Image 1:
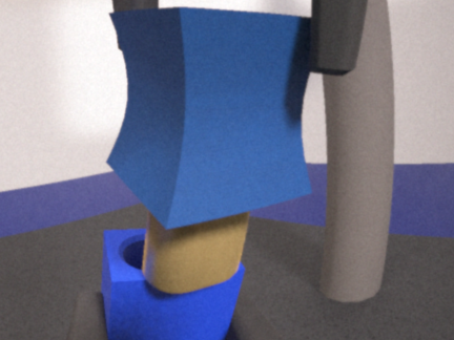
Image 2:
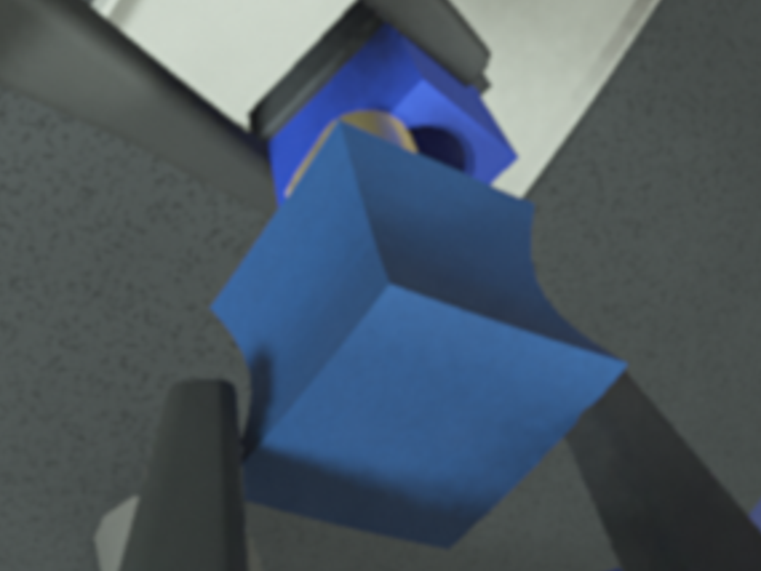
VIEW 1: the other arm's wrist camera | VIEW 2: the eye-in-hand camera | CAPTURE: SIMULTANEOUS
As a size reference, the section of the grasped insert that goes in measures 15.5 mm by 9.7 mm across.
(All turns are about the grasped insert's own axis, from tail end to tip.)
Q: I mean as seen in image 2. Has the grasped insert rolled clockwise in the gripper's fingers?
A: yes
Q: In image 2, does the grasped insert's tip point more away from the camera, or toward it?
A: away
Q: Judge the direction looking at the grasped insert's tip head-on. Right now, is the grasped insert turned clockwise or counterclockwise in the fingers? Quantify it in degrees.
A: counterclockwise, 27 deg
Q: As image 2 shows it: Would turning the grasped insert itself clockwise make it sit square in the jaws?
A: no
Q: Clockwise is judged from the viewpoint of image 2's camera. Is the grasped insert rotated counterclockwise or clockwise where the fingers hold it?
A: clockwise
